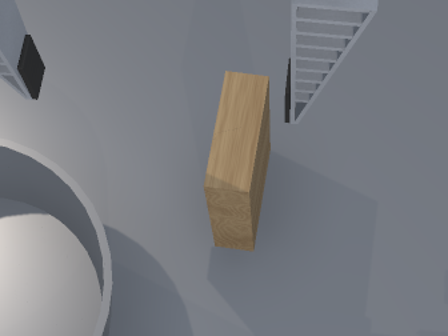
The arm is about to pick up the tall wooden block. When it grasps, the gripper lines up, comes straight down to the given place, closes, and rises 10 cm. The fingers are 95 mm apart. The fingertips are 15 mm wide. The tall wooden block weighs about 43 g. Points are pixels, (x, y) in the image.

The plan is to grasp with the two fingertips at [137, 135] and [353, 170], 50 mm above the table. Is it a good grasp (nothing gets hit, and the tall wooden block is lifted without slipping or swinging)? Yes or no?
Yes
